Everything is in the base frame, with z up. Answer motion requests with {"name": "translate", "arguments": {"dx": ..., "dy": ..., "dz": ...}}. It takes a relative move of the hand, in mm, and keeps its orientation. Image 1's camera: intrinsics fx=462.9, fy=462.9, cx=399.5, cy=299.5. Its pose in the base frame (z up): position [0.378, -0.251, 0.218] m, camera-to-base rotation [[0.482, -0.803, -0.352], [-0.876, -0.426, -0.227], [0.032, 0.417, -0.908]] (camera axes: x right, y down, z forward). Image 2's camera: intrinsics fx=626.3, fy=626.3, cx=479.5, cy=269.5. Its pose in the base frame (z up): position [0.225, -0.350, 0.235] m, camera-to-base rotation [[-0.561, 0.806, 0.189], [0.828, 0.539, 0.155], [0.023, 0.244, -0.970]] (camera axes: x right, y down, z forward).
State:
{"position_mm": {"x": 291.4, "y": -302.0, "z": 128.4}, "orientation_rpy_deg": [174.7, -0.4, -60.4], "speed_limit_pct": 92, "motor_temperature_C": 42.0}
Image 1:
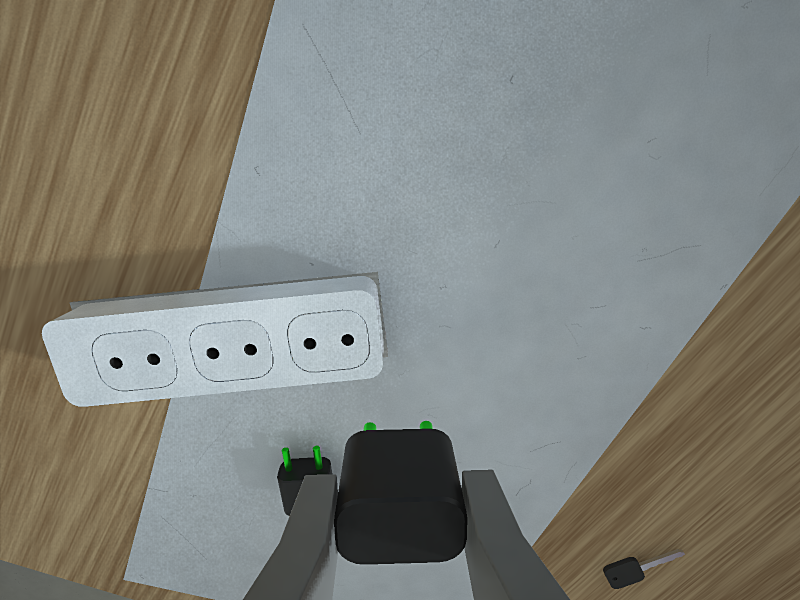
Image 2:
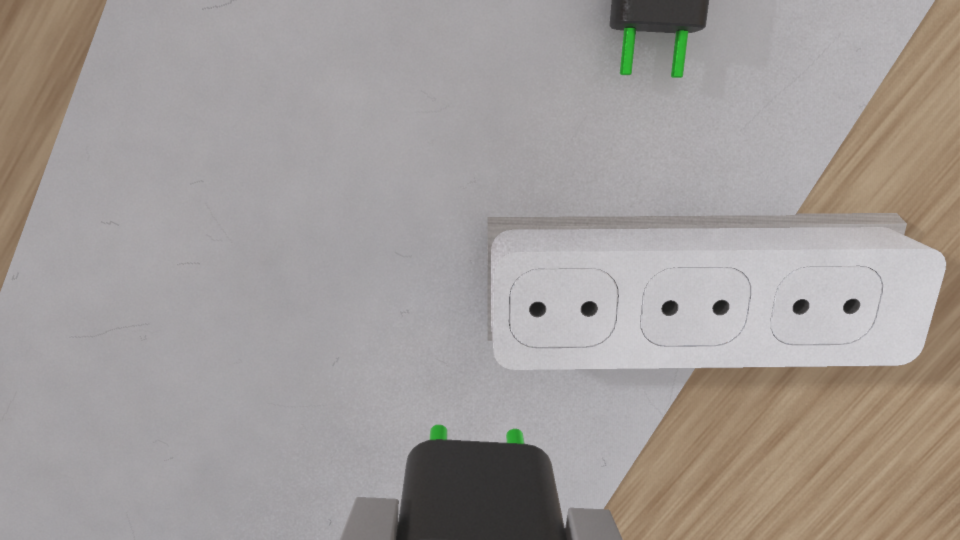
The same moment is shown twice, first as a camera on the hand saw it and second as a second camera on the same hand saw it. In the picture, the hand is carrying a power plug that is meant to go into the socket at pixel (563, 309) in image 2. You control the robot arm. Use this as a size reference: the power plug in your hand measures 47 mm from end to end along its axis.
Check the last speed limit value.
92%
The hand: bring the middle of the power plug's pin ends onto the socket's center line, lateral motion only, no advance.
{"name": "translate", "arguments": {"dx": -17.4, "dy": 28.4, "dz": -0.2}}
